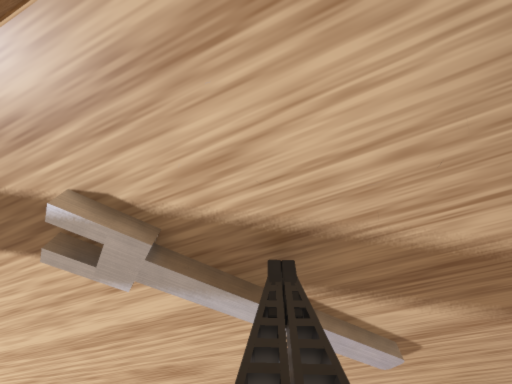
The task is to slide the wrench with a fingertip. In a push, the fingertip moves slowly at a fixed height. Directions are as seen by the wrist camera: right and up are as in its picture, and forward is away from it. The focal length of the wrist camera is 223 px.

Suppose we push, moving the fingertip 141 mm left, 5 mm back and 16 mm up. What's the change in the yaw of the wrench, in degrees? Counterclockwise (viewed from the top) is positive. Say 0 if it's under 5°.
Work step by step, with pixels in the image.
The push goes from (280, 265) to (45, 241).
In the image, it goes mostly left.
The center of mass is at (243, 300).
The push's line passes above the center of mass.
Pushing left, above the center of mass, turns it counterclockwise.
Answer: 15
